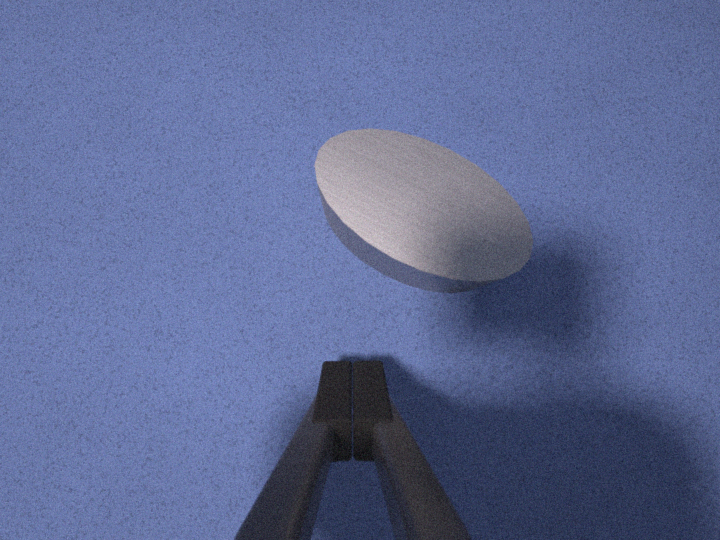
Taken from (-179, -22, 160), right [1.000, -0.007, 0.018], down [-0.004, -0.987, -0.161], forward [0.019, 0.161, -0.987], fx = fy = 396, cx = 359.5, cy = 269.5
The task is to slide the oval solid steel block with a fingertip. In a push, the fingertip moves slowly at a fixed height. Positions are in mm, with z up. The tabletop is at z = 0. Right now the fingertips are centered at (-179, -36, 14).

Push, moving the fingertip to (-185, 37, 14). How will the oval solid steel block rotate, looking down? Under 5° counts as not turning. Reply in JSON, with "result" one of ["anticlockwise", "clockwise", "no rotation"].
{"result": "clockwise"}
